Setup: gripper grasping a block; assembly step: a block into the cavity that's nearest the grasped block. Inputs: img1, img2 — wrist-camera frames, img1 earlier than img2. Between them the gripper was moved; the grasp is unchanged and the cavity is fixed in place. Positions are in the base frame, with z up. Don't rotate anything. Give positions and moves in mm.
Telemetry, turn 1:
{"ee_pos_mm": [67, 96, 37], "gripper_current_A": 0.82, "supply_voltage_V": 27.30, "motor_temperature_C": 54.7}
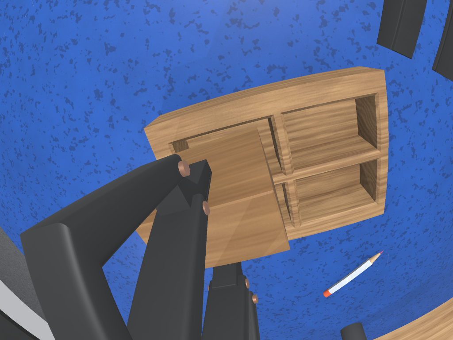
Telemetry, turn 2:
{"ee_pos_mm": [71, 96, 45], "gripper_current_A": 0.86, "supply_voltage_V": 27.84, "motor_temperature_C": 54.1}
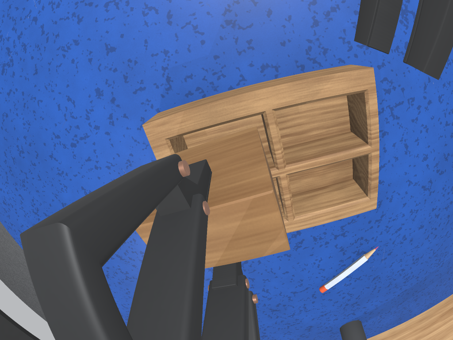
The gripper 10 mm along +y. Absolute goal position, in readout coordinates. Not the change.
[71, 106, 45]
